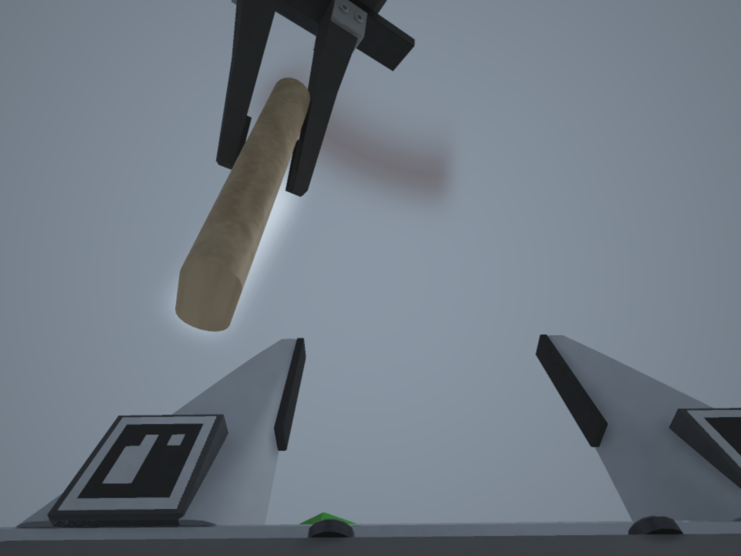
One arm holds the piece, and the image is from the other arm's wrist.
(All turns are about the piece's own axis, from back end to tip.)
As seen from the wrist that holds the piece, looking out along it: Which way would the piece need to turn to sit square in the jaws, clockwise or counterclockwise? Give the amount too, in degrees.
counterclockwise, 8°
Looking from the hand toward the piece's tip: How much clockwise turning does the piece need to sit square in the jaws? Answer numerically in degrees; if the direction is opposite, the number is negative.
-8
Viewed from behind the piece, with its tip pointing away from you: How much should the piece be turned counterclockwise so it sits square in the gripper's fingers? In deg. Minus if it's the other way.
8
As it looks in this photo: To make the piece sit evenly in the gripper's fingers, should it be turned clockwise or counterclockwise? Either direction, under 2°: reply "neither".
clockwise
